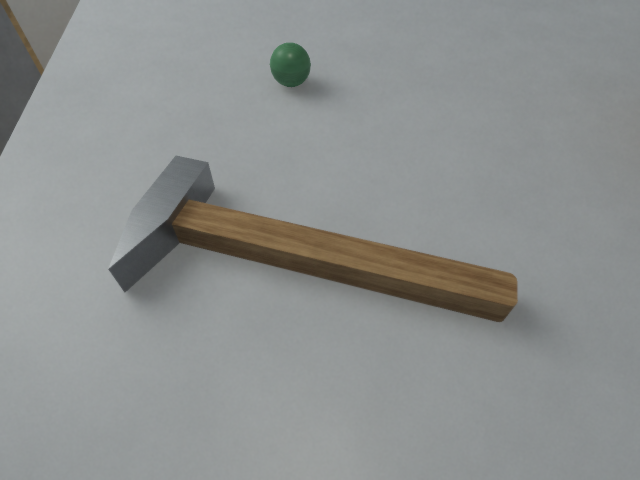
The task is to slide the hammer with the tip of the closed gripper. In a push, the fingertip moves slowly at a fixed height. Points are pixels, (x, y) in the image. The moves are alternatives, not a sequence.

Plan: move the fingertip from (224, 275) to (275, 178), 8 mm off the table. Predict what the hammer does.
It slides, and turns counterclockwise by about 55° (seen from above).

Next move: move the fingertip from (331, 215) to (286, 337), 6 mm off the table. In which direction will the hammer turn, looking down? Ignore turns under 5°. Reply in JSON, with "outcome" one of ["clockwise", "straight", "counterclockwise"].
{"outcome": "clockwise"}

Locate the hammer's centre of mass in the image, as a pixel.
(187, 215)

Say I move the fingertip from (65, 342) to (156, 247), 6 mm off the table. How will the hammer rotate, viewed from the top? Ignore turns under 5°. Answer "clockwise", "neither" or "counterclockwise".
neither
